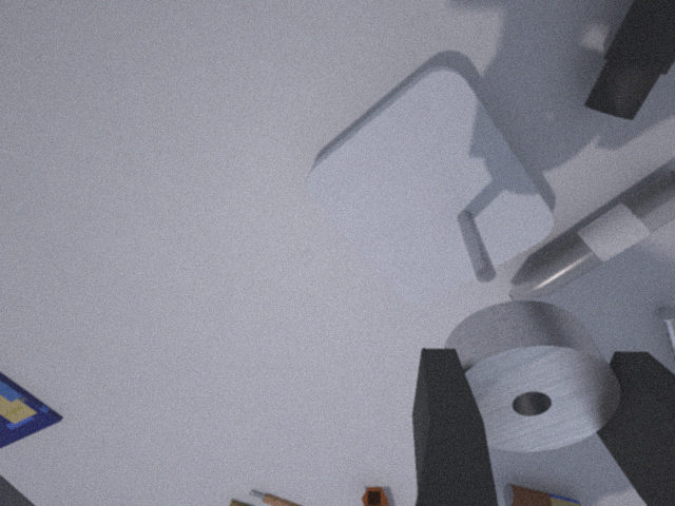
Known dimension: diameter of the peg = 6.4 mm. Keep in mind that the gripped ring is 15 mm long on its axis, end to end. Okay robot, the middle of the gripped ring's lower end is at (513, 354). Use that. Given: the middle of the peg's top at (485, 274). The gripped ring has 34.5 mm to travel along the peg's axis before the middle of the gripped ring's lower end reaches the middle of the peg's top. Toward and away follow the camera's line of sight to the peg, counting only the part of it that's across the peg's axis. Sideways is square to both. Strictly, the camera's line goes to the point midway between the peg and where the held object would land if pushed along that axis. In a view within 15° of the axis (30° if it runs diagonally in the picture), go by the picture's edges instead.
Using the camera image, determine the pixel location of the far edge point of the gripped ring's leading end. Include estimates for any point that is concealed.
(529, 398)
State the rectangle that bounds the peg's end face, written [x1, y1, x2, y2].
[475, 266, 496, 282]
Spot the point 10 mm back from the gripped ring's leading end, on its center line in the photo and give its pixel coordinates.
(525, 386)
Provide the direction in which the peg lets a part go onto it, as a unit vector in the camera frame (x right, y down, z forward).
[0.11, -0.52, 0.85]
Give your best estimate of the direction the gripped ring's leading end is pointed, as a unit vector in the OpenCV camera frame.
[0.10, -0.51, 0.85]
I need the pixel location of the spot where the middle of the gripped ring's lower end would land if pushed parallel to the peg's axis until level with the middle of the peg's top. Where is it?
(485, 276)
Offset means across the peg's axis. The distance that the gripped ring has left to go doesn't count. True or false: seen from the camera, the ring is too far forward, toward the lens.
False
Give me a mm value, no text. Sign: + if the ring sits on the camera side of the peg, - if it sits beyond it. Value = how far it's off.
-0.7
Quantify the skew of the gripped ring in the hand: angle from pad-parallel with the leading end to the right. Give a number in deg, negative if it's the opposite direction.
6
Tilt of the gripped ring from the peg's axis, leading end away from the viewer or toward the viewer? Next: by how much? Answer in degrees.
0°
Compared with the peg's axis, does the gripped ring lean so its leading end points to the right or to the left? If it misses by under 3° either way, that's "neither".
neither
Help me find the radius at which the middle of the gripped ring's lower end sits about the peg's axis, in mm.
0.8 mm
